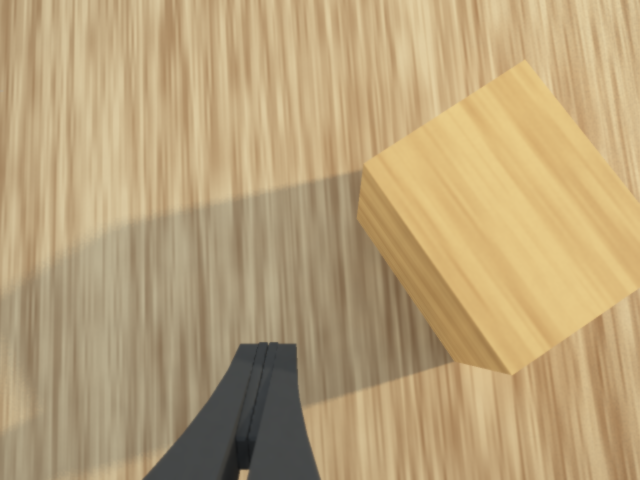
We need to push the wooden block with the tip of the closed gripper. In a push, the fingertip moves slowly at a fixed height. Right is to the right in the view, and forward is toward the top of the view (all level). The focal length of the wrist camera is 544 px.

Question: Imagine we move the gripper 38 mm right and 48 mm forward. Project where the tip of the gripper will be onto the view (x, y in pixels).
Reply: (428, 153)

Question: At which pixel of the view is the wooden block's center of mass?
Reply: (484, 234)

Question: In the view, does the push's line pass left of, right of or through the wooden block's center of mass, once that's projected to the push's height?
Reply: Left of it

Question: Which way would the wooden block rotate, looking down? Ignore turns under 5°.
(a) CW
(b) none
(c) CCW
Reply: a

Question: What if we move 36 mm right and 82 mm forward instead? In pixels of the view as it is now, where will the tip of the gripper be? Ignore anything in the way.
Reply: (418, 23)

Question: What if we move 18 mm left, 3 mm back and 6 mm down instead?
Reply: (198, 365)
